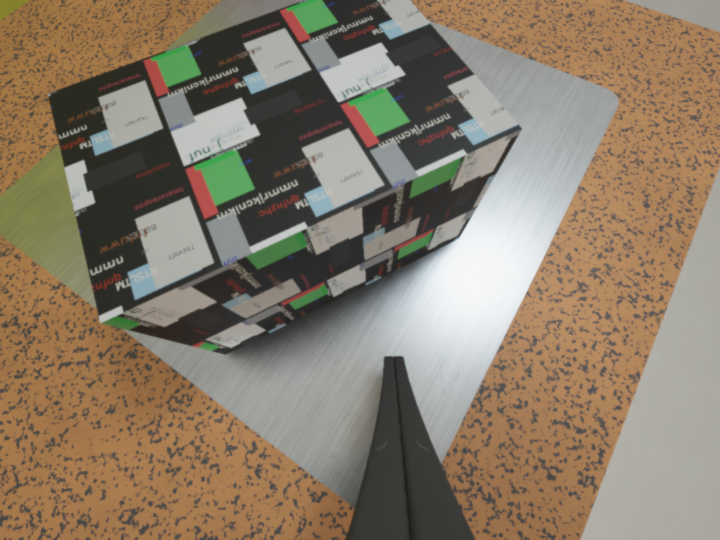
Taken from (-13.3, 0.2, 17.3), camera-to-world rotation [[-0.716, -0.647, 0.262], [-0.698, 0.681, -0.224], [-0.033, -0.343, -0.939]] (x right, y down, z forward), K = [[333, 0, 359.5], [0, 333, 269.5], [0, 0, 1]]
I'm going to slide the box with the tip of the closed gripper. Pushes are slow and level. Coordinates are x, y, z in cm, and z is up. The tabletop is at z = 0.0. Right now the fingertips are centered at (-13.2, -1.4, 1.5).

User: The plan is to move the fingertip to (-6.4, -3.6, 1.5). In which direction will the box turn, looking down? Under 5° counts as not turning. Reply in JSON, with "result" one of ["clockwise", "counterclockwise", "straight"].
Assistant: {"result": "straight"}

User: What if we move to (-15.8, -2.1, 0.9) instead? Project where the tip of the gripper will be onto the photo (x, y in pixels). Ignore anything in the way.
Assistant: (445, 395)

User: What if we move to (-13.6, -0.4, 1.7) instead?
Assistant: (386, 387)
